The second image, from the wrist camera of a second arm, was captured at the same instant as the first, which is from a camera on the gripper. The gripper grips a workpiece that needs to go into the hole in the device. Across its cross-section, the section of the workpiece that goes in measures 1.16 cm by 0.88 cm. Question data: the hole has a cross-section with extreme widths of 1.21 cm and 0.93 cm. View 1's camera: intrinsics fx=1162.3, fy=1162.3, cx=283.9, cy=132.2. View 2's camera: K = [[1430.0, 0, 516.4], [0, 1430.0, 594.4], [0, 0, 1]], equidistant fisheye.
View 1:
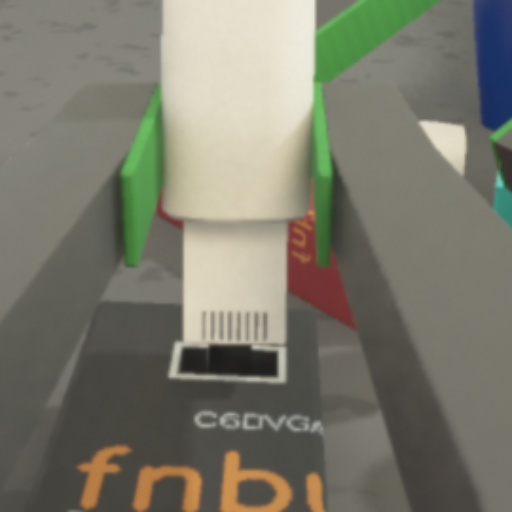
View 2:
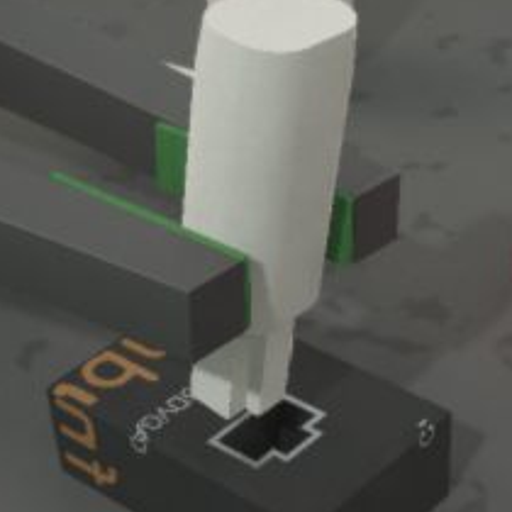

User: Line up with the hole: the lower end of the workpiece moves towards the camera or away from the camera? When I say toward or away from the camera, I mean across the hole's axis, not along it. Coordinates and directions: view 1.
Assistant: away

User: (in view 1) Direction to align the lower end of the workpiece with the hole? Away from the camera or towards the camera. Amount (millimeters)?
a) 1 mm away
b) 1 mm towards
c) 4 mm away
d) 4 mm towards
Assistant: c

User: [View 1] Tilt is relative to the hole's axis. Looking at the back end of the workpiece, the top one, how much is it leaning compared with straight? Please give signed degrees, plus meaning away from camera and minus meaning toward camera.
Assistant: +9°

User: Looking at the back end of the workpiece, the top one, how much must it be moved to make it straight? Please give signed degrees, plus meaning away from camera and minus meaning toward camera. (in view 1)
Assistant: -9°

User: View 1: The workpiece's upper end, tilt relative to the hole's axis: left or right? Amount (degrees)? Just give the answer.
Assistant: 1° left

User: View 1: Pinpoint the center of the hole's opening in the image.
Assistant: [228, 362]

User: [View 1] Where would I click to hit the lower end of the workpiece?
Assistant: [235, 335]

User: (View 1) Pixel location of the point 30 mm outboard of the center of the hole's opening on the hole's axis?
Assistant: [237, 127]

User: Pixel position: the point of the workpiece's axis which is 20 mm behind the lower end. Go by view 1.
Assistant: [237, 168]

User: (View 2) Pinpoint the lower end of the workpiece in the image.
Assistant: [239, 387]

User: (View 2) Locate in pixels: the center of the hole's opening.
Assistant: [267, 428]

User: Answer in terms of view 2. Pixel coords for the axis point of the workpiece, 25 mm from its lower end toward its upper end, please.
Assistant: [255, 231]

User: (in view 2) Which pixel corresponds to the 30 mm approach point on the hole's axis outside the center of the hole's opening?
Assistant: [254, 231]

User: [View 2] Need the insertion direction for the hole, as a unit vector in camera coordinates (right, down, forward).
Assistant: [-0.06, 0.70, 0.72]

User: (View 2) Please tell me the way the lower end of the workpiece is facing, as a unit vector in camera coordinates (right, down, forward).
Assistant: [-0.20, 0.64, 0.74]

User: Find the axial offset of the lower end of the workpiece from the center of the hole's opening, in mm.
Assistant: 6

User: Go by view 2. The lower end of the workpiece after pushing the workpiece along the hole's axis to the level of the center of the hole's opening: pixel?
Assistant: [242, 420]

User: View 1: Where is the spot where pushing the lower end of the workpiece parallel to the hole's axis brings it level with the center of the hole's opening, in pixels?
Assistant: [233, 377]
